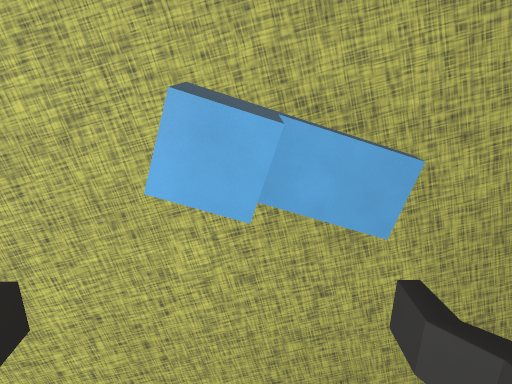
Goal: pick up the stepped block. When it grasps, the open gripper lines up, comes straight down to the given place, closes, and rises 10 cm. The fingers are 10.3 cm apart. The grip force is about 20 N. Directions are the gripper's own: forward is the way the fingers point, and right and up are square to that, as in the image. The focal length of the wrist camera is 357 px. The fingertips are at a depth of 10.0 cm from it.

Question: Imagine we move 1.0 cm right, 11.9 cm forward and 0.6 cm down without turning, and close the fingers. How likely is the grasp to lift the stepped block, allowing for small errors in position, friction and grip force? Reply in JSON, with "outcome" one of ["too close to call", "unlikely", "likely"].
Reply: {"outcome": "too close to call"}

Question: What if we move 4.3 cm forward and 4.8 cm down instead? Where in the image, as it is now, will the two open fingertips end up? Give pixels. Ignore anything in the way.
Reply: [105, 335] and [340, 333]

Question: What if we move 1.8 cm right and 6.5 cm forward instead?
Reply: [149, 213] and [376, 213]
